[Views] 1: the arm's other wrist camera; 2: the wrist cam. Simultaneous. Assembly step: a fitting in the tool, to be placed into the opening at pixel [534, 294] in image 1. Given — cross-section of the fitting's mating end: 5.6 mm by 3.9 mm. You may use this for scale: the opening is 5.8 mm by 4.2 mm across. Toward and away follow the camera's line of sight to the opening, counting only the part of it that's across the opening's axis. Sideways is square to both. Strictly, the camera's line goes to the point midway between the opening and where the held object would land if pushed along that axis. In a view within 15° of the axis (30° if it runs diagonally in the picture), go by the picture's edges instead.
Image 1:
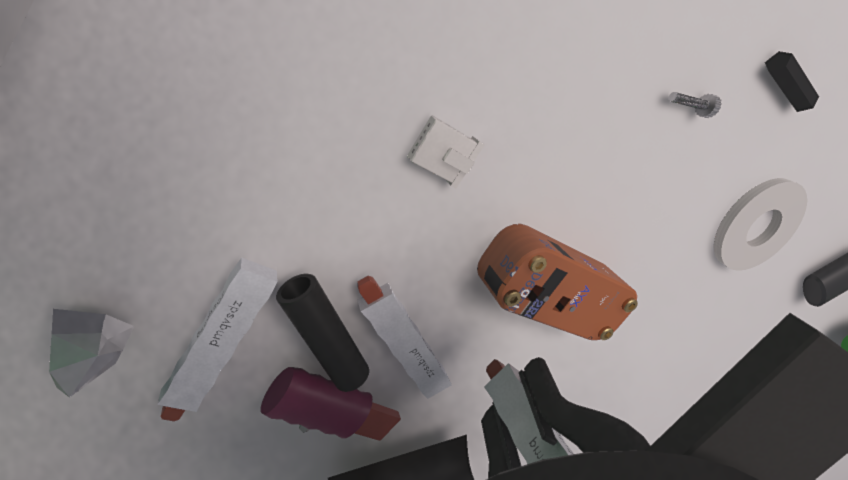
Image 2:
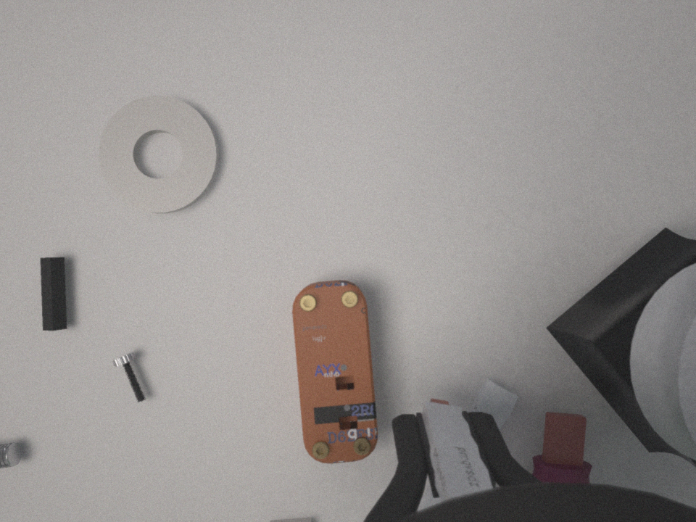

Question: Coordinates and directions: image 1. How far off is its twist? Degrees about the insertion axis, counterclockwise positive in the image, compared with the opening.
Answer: -13.9
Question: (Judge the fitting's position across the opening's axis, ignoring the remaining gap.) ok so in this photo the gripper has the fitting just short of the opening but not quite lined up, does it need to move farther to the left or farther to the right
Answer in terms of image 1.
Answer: farther to the right
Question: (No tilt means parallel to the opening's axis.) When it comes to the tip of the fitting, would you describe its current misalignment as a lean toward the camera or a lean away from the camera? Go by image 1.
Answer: Away
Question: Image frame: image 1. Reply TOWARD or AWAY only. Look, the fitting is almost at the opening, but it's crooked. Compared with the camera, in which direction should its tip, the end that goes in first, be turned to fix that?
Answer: TOWARD
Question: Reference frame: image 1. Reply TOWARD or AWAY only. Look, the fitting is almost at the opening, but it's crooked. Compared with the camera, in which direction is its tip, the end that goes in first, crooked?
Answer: AWAY
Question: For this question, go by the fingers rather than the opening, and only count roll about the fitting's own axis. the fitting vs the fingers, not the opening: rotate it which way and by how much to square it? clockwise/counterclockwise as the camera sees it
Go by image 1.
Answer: counterclockwise, 10.4°
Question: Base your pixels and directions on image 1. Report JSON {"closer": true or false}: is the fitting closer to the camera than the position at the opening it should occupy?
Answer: {"closer": false}
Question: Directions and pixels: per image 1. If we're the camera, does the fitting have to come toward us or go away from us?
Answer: toward us
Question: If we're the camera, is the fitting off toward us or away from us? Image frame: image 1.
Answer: away from us
